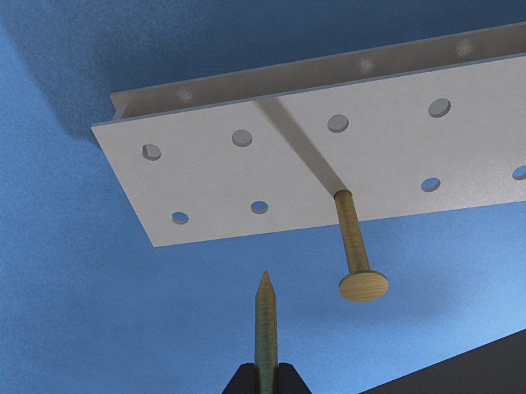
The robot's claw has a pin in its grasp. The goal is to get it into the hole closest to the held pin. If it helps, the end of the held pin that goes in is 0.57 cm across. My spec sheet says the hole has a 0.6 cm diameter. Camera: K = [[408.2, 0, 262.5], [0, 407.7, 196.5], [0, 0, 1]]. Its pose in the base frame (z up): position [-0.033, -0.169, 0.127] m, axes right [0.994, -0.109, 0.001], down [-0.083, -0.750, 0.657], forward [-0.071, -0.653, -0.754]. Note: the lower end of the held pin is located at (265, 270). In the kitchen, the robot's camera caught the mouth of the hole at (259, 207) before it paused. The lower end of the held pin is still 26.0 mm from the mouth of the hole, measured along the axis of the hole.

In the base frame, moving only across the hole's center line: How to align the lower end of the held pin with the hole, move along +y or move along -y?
+y
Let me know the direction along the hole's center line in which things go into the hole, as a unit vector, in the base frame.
[0.00, 0.00, -1.00]
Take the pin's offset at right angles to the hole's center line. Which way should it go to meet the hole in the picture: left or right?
Left
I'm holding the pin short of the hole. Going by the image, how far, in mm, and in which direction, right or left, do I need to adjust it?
2 mm, left
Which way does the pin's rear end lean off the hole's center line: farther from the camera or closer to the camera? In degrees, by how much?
farther, 4 deg
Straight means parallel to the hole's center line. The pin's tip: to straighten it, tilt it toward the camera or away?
Away, by 4°.
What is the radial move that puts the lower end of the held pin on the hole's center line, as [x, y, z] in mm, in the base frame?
[-1.8, 0.9, 0.0]
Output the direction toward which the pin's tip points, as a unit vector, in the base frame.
[0.01, 0.07, -1.00]
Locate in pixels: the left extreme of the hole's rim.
(250, 207)
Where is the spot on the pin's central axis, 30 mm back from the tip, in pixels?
(266, 377)
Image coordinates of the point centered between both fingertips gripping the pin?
(266, 367)
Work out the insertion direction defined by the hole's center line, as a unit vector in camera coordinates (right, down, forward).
[0.00, -0.66, 0.75]
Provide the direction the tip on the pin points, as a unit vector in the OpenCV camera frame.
[0.00, -0.71, 0.71]
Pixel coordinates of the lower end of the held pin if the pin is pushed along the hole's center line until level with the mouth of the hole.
(265, 209)
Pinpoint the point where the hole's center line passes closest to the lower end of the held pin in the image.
(258, 269)
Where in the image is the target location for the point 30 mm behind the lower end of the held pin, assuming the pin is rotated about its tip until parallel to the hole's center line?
(266, 373)
